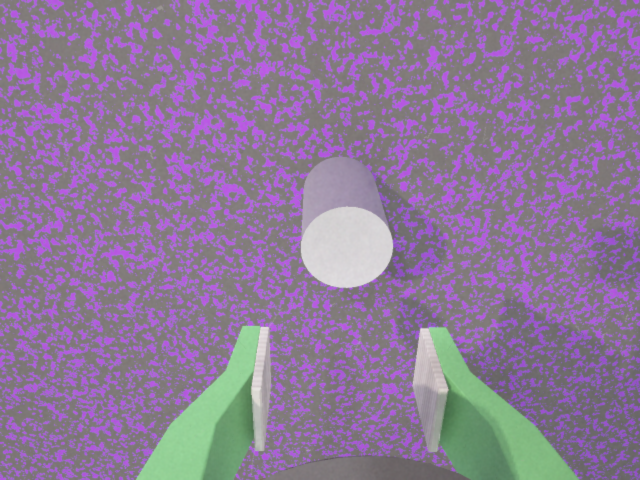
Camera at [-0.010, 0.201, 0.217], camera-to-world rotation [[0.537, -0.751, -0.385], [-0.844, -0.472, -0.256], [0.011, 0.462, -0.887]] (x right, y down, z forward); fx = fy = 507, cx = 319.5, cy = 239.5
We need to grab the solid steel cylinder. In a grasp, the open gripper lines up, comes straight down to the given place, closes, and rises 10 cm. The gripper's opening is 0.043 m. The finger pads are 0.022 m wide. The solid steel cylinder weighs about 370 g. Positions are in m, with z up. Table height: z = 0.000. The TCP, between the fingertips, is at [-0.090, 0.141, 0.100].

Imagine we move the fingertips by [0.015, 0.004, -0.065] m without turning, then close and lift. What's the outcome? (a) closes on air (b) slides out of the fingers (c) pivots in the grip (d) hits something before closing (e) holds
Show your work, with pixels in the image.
Open fingertips: [292, 217] and [400, 218]
Their height above the table: 0.035 m
Way in: clear.
The fingers overlap it by 0.020 m from their tips.
Width at the pads: 0.033 m
Once gripped, the pads press on it head-on.
Weight: about 370 g
Center of mass: [343, 216], 0.003 m horizontally from the middle of where it's gripped
The pads can hold that.
Answer: e
